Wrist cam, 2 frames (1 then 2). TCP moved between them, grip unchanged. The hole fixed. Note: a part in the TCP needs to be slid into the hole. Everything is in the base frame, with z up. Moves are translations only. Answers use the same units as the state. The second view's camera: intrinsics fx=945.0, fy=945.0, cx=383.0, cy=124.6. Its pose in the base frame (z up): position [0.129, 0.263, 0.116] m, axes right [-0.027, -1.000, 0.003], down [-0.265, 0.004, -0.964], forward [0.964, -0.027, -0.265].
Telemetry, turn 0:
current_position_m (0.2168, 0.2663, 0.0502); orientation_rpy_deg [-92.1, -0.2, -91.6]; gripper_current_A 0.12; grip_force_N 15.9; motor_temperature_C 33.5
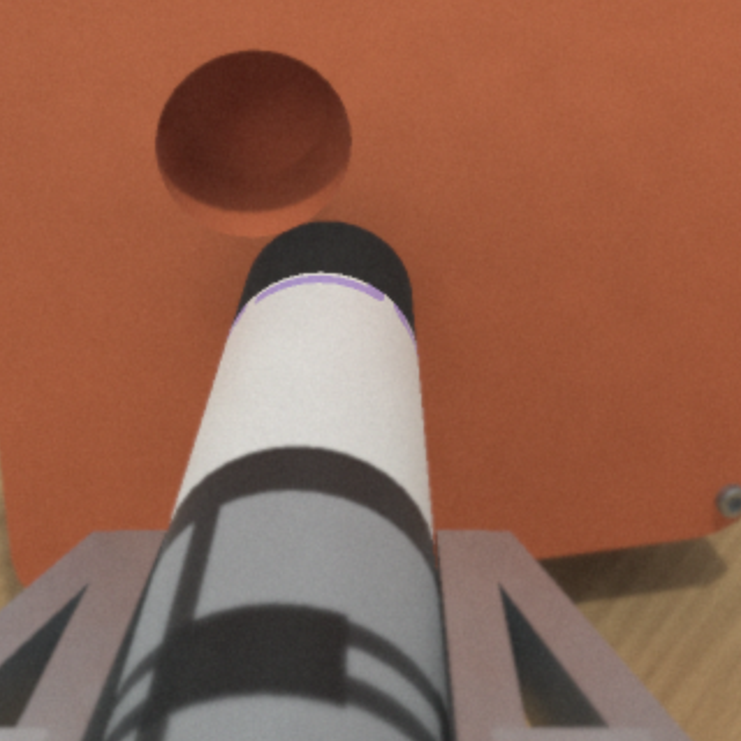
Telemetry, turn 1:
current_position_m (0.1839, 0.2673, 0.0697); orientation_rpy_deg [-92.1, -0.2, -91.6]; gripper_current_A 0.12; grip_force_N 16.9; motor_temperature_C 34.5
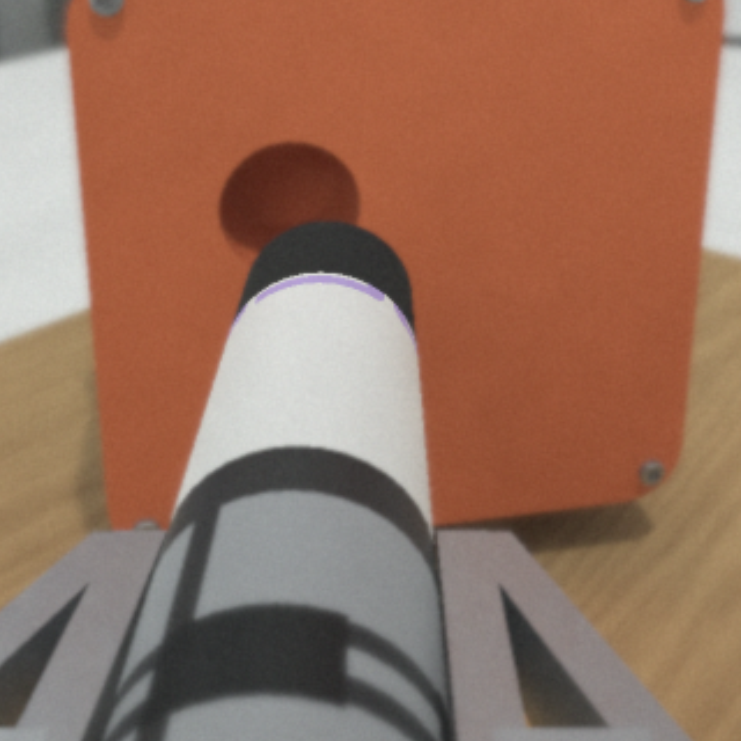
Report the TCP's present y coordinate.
0.2673 m
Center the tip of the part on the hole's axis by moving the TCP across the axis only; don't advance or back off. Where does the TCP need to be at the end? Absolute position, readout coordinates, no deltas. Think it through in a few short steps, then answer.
Now at (0.1839, 0.2673, 0.0697)
Move by (-0.0002, 0.0011, -0.0022)
x: 0.1839 - 0.0002 = 0.1837
y: 0.2673 + 0.0011 = 0.2684
z: 0.0697 - 0.0022 = 0.0675
Answer: (0.1837, 0.2684, 0.0675)
